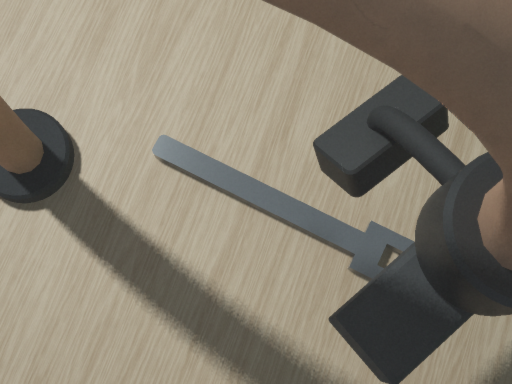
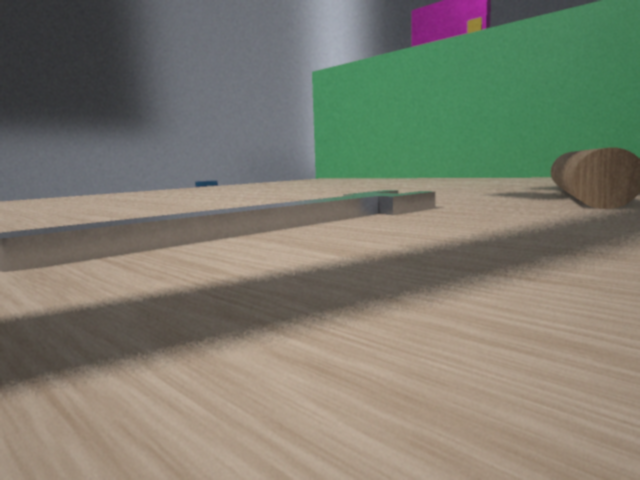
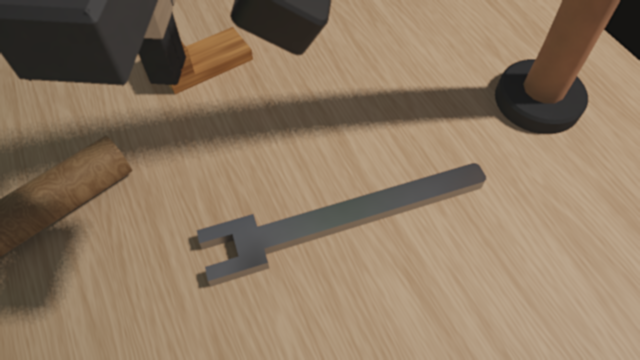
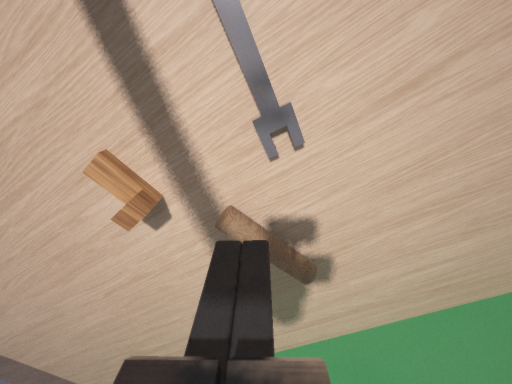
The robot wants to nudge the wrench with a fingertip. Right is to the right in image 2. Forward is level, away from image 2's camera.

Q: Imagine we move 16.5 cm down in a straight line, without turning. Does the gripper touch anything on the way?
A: No.
